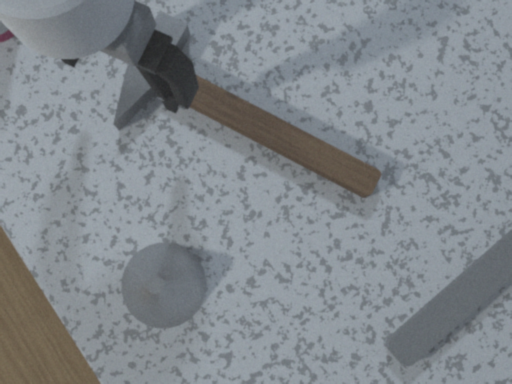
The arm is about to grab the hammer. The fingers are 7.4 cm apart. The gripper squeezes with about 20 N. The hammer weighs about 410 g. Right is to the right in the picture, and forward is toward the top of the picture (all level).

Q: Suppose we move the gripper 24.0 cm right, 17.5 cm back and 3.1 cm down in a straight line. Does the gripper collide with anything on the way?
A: No
